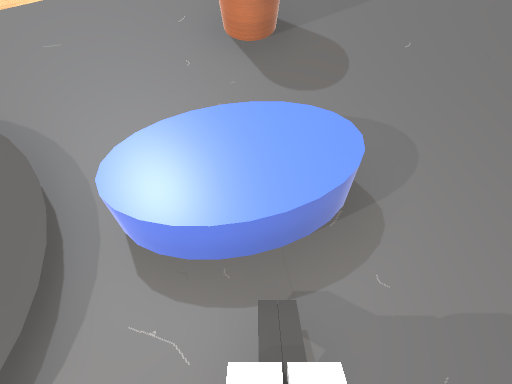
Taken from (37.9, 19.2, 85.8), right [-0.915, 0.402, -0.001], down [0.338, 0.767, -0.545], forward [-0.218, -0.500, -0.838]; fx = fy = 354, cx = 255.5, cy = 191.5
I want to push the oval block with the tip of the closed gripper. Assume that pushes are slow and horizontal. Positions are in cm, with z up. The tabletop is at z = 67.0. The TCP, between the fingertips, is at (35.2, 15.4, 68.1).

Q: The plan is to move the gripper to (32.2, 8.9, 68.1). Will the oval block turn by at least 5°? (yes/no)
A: yes
